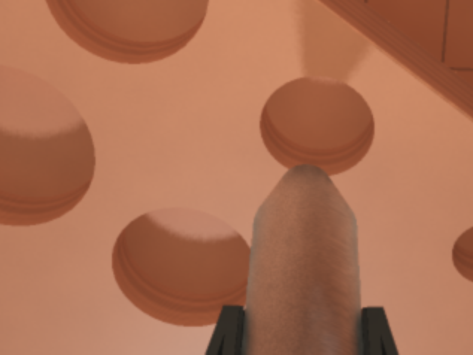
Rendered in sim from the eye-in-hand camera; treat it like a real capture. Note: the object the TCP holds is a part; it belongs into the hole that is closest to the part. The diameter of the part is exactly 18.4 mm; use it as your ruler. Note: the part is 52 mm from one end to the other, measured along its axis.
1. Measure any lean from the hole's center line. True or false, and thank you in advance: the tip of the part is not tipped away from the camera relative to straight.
True

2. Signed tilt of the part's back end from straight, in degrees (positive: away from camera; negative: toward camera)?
+9.0°

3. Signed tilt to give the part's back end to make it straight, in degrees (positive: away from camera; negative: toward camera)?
-9.0°

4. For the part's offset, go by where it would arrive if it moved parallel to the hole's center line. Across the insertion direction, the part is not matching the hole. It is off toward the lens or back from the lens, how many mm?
Back from the lens, 5.3 mm.

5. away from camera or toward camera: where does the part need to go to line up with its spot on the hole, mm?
toward camera, 5.3 mm

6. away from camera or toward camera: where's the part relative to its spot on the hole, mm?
away from camera, 5.3 mm

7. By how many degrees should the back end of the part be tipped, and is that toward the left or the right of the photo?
3.9°, toward the left.

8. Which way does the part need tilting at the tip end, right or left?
Right

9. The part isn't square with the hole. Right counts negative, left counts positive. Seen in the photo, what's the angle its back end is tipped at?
-3.9°

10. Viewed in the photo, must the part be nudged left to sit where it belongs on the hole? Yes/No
No

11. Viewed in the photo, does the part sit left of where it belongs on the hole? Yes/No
Yes

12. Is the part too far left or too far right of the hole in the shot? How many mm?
Left, 0.9 mm
